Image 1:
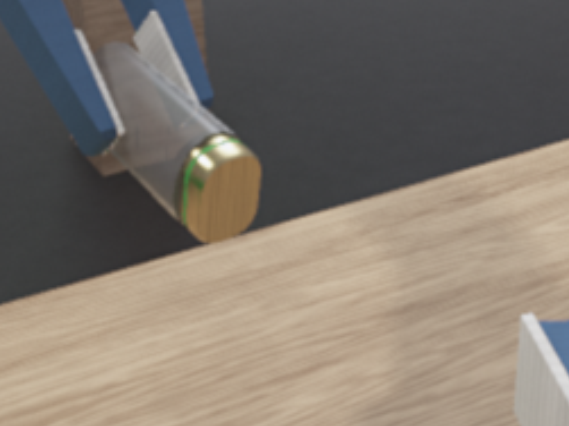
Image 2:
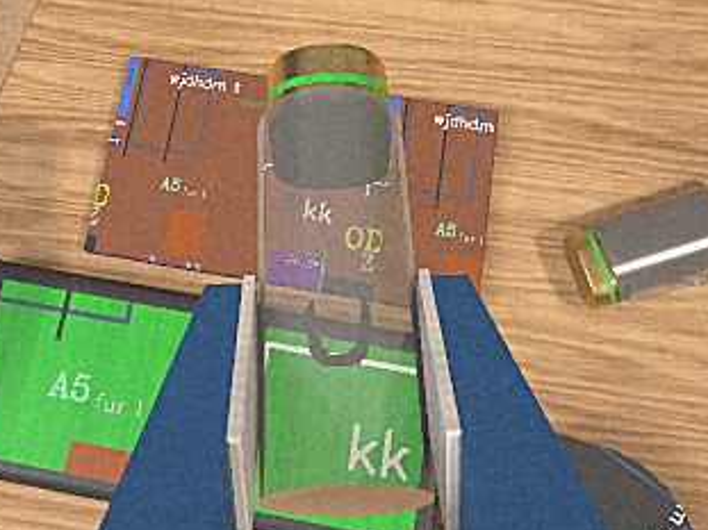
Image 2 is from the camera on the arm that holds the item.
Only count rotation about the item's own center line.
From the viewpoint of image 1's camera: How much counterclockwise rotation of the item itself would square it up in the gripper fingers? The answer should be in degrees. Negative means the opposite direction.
0
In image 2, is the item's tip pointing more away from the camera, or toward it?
Away
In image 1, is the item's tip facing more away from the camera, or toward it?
Toward
